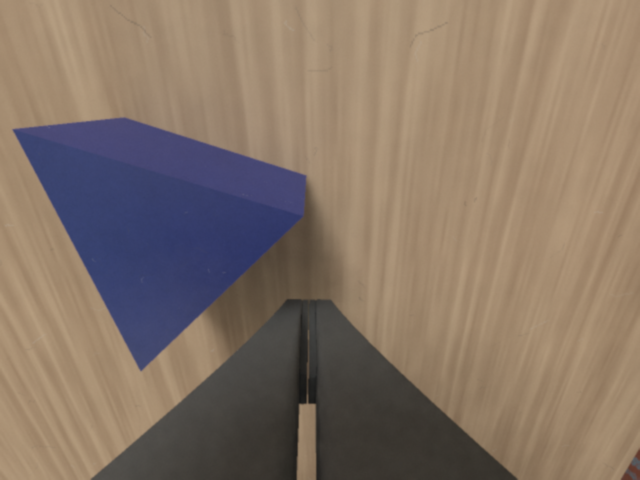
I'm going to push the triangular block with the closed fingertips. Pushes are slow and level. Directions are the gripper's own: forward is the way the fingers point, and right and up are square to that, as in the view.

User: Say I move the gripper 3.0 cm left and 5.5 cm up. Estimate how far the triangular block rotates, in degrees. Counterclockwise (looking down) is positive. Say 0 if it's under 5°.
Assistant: 44

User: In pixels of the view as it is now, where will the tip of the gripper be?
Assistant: [192, 134]

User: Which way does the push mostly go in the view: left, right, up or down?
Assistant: up

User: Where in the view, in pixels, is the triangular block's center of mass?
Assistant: [187, 222]

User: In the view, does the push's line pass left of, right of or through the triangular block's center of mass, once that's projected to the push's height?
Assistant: Right of it

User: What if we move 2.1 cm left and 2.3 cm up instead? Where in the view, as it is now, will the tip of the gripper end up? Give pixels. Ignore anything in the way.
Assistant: [239, 248]

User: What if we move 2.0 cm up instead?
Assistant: [309, 256]
